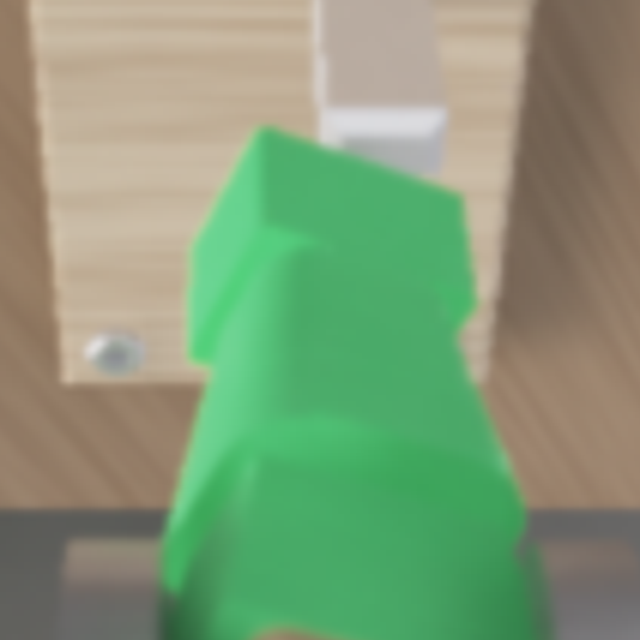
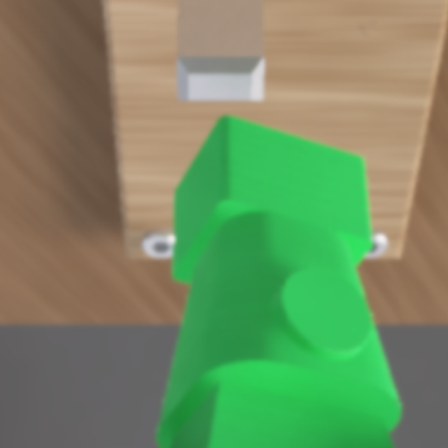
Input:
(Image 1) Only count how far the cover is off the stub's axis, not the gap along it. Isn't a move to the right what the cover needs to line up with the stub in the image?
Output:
Yes

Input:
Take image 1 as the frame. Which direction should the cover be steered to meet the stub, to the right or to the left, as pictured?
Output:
It should be steered to the right.

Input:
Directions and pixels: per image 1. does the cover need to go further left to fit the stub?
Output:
no

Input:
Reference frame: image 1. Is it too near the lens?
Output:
Yes

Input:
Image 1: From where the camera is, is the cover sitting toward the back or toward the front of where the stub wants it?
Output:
front

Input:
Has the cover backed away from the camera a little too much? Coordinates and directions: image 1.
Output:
No

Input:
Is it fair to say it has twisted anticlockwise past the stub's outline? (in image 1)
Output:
No

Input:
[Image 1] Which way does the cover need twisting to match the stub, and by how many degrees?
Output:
Counterclockwise, 23°

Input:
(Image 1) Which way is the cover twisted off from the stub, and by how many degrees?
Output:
Clockwise, 23°
